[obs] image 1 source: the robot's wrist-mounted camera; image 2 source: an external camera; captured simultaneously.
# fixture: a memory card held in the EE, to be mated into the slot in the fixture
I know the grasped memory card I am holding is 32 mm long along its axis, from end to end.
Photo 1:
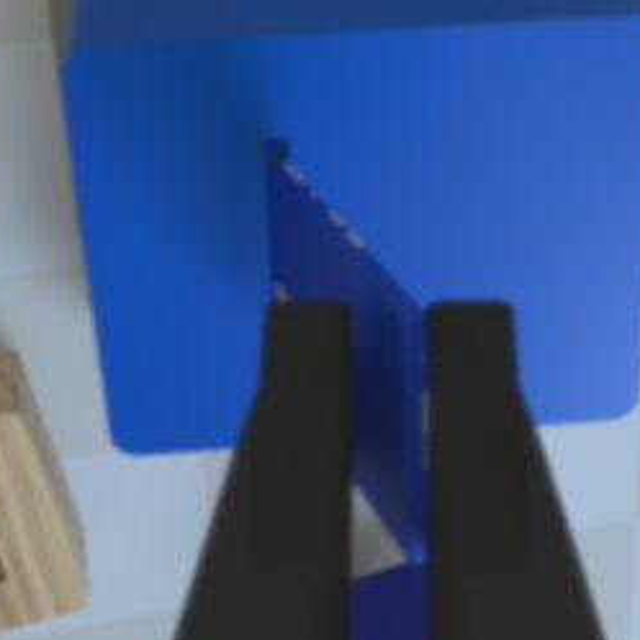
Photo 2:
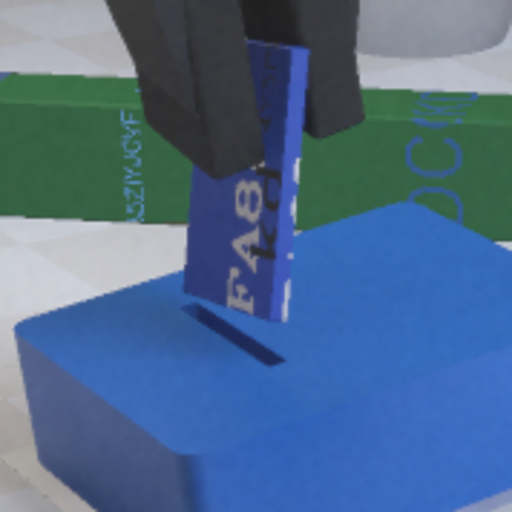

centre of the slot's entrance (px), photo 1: (280,240)
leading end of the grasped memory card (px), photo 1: (284,274)
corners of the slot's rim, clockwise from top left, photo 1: (262,138), (288,136), (298,334), (274,336)
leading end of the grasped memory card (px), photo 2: (232,307)
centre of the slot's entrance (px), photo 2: (231,333)
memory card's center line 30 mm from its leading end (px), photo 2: (253,57)
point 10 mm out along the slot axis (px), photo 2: (219,257)
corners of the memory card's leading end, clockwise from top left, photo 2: (182,292), (198,292), (286,322), (270,322)
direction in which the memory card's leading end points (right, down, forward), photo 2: [-0.10, 0.99, 0.11]
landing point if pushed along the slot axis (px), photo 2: (237,336)
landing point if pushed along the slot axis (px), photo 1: (282,251)
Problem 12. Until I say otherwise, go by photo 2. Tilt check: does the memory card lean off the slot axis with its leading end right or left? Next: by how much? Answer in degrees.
left, 13°
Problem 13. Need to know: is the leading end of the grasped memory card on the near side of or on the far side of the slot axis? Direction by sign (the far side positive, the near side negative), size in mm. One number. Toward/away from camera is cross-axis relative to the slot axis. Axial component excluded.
-1.2
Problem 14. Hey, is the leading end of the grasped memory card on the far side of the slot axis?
no
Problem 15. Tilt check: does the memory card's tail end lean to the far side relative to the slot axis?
yes
